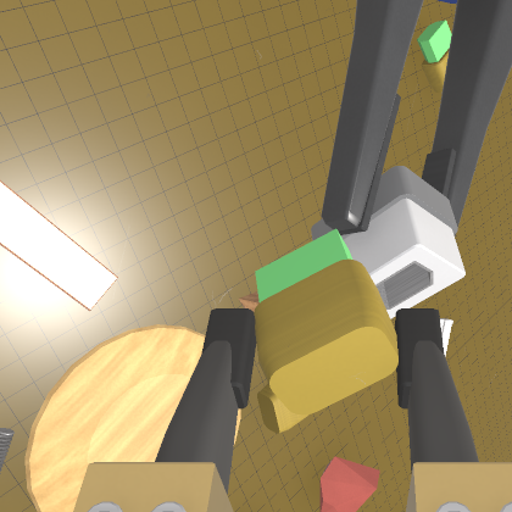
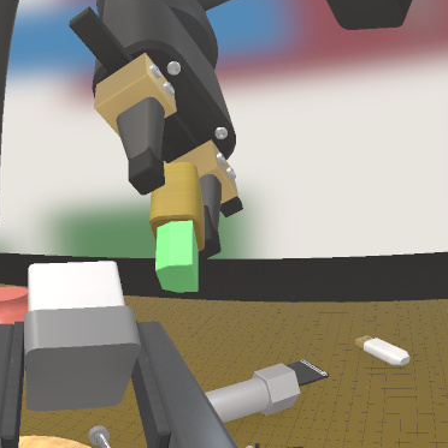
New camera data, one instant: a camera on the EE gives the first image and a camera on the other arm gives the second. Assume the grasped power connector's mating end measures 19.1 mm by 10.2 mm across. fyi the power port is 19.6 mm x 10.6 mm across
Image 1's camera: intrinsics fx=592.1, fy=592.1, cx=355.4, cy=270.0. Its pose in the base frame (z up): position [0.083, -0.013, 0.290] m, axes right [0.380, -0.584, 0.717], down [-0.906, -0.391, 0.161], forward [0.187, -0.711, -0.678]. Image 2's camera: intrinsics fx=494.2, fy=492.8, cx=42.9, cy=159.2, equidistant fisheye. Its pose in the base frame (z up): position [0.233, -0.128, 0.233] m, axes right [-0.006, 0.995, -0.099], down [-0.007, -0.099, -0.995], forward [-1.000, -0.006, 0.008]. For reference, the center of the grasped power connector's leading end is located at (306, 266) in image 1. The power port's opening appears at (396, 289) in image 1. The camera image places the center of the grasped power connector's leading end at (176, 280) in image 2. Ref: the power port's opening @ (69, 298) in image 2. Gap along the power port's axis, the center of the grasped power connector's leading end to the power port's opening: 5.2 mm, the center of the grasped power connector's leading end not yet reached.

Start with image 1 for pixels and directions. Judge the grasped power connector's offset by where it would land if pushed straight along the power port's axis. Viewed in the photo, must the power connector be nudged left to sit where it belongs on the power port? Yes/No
No

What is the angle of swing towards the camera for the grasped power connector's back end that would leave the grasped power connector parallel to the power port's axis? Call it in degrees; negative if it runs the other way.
-19.7

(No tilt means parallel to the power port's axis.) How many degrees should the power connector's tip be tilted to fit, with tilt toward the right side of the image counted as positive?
6.3°

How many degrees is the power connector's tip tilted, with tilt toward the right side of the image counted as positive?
-6.3°

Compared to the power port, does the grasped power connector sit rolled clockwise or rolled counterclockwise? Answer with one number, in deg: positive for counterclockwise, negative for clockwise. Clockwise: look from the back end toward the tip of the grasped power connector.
-20.9

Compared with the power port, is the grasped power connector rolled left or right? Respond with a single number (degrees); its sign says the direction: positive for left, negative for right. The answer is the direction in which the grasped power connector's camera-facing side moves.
-20.9

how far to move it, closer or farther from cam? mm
farther, 24 mm

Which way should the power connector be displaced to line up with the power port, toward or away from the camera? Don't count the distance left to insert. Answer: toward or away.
away
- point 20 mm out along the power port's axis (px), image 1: (412, 361)
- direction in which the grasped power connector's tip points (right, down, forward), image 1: [-0.21, -0.55, 0.81]
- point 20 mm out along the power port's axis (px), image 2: (62, 242)
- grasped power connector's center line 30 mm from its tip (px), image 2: (178, 189)
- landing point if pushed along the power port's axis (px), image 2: (181, 294)
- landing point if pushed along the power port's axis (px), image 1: (304, 247)

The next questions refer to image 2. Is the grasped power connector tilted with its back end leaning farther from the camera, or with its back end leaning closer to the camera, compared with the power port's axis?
closer
